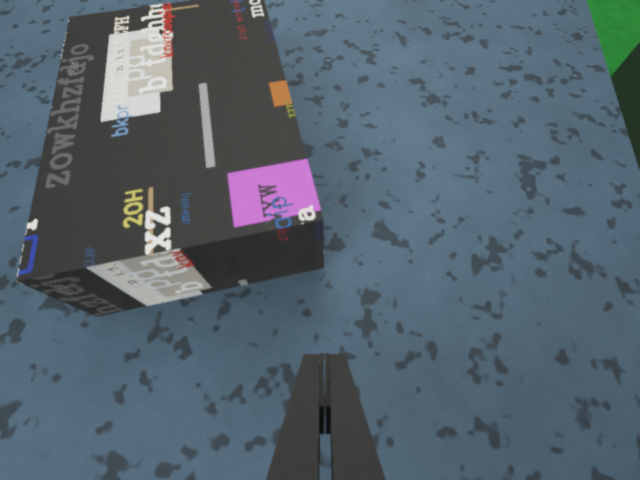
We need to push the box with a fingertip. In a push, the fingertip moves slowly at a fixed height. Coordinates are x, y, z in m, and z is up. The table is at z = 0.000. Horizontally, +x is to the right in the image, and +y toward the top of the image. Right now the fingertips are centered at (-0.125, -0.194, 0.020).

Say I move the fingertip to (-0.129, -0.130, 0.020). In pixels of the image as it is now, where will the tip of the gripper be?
(311, 185)

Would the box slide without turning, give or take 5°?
No.

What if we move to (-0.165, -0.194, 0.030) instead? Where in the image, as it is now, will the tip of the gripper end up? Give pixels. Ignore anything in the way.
(169, 361)

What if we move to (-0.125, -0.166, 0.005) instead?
(324, 290)

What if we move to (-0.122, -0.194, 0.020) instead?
(336, 365)
